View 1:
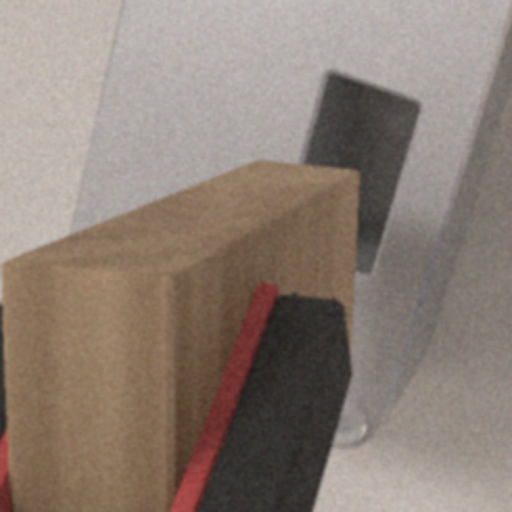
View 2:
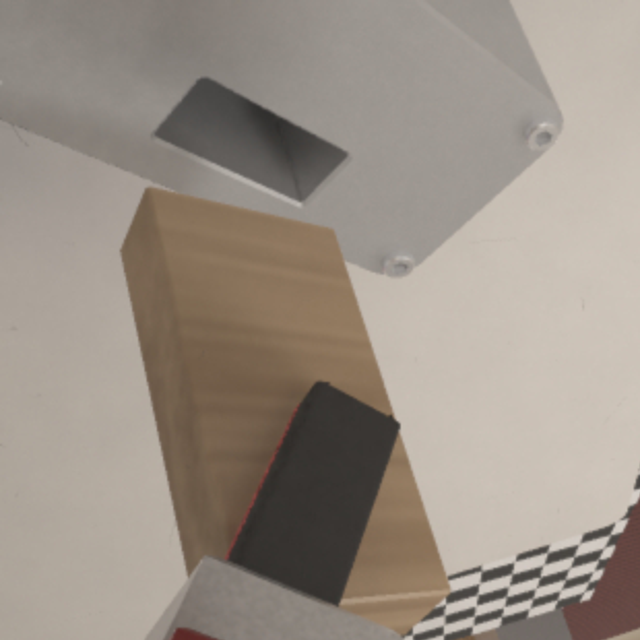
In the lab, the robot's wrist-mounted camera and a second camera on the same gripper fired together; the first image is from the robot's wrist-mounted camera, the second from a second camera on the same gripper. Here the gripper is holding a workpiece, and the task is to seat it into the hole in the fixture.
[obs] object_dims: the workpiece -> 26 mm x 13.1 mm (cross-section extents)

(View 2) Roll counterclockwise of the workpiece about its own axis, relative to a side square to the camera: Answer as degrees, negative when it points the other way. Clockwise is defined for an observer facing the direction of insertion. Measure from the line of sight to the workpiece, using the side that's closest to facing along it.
-29
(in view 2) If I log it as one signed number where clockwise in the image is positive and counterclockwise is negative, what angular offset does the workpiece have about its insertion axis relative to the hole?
-13°
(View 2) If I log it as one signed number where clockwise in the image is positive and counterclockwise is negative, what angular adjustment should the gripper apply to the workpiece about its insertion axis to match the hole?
13°
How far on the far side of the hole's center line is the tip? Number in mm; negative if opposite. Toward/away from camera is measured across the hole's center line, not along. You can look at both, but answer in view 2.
-4.7
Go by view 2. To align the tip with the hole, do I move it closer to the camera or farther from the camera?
farther
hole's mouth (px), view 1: [349, 177]
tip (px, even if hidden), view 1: [304, 266]
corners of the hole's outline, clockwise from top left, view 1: [328, 71], [421, 104], [369, 277], [279, 247]
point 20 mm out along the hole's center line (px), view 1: [313, 198]
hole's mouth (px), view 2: [257, 148]
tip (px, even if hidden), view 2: [231, 238]
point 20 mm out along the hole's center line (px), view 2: [285, 243]
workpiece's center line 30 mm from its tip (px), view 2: [277, 408]
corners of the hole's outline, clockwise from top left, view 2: [203, 77], [350, 156], [302, 205], [153, 138]
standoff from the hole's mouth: 21.8 mm
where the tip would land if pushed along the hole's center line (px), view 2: [203, 130]
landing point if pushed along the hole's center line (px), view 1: [343, 234]
